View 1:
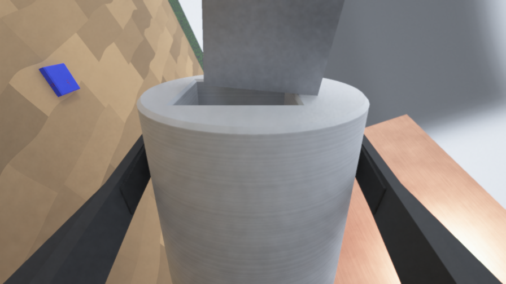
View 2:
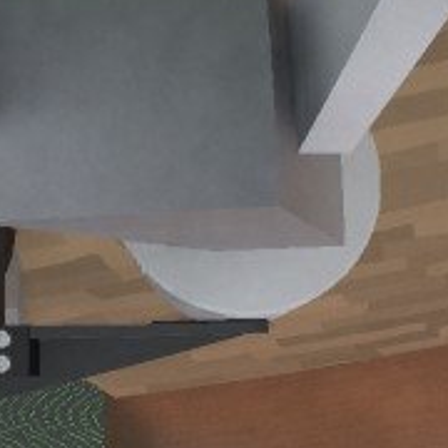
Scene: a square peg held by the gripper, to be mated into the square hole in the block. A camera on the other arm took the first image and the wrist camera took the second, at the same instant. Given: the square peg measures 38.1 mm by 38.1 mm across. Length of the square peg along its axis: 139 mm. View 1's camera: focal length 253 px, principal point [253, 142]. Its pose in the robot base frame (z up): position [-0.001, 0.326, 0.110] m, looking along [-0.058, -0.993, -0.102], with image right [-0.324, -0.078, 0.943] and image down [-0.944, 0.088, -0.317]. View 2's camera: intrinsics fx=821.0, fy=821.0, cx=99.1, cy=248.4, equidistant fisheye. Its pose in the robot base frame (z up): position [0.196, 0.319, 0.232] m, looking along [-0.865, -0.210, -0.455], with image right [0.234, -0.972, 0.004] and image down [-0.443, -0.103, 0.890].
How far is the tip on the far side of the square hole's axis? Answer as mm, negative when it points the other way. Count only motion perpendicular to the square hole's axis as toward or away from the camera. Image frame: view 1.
8.3
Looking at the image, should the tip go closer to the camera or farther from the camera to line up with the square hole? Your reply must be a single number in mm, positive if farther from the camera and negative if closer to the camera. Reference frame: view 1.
-8.3
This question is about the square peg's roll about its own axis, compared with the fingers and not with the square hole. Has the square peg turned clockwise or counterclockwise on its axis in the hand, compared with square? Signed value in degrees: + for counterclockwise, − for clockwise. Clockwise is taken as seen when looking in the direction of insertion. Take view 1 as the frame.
1.2
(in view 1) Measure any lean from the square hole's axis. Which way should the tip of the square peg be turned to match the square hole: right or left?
Right
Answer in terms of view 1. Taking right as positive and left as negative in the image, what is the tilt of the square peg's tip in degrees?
-5.3°
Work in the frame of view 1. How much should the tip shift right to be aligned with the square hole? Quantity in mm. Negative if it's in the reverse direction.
-8.5
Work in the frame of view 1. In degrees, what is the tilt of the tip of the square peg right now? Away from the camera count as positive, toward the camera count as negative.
+13.7°
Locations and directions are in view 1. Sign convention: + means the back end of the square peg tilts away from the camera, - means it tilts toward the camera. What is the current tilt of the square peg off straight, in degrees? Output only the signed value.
-13.7
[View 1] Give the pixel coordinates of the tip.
[260, 68]
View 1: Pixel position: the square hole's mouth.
[238, 89]
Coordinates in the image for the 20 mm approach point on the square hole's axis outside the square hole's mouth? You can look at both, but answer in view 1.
[237, 30]
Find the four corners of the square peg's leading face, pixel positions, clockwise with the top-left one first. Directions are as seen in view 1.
[217, 47], [301, 56], [317, 95], [203, 85]
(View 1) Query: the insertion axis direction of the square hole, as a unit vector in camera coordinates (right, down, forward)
[0.00, 0.91, 0.42]
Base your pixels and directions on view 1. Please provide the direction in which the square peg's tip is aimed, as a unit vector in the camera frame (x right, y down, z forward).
[-0.09, 0.78, 0.62]
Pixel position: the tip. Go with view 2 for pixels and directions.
[275, 181]
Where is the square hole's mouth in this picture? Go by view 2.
[243, 158]
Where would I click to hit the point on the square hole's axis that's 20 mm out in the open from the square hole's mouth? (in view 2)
[247, 140]
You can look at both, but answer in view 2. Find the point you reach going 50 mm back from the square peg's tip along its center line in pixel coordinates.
[244, 157]
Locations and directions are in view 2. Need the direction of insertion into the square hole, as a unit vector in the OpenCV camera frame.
[0.12, 0.13, 0.98]
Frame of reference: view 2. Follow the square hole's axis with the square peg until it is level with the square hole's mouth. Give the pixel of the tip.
[273, 185]
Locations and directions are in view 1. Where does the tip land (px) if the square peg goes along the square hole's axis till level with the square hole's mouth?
[260, 84]
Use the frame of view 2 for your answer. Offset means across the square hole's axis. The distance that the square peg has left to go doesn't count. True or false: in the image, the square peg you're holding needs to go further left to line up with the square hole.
True
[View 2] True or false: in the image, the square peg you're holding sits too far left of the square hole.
False
